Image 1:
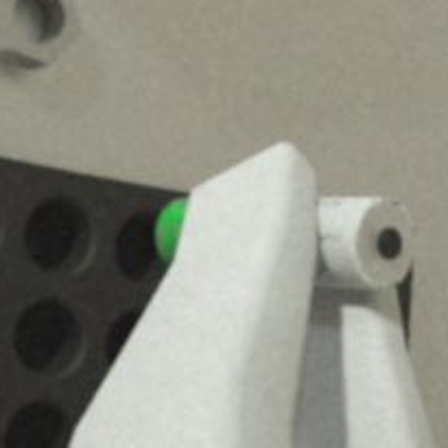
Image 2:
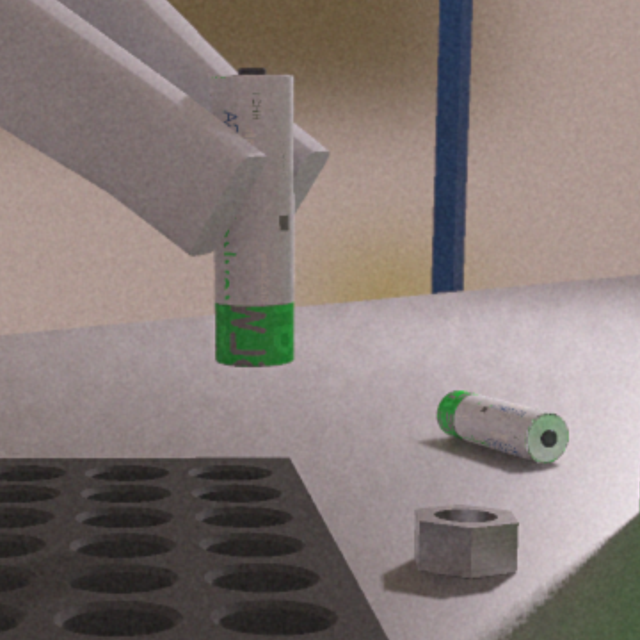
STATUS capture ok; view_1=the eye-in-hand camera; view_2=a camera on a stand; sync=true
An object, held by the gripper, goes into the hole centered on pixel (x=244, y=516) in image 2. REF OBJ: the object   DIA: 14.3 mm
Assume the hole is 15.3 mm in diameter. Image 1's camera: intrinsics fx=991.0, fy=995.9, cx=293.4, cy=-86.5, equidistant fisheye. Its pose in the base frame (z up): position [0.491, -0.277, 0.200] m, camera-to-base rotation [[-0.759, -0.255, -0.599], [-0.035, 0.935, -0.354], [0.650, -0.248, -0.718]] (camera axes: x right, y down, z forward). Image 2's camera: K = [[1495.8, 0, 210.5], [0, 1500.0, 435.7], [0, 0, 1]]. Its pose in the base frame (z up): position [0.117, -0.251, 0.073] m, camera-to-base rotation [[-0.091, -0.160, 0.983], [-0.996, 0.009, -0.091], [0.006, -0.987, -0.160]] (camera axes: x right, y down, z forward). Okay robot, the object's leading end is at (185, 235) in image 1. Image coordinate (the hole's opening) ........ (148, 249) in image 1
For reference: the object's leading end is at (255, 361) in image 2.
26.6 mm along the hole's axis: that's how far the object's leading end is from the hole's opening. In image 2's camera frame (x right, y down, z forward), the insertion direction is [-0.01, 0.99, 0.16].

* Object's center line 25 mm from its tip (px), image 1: (275, 240)
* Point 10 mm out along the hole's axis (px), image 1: (173, 250)
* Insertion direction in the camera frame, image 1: [-0.65, 0.25, 0.72]
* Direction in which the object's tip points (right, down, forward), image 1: [-0.69, 0.21, 0.70]
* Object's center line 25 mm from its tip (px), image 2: (253, 221)
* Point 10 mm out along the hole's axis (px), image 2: (244, 461)
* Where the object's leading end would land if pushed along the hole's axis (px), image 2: (253, 506)
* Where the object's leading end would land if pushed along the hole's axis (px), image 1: (114, 233)
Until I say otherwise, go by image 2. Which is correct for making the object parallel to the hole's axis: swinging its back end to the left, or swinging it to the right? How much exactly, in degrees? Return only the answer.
1° right
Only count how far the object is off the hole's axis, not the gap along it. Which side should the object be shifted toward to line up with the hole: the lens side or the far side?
the lens side
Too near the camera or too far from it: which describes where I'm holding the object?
Too far from it.
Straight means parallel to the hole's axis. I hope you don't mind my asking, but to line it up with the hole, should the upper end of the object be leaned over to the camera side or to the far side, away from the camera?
Far side
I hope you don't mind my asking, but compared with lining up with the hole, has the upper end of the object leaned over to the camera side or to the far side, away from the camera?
Camera side
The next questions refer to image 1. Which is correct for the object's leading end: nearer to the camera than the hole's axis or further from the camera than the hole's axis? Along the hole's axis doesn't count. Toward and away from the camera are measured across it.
Nearer
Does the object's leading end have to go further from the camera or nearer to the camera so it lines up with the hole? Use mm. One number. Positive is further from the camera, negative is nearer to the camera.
9
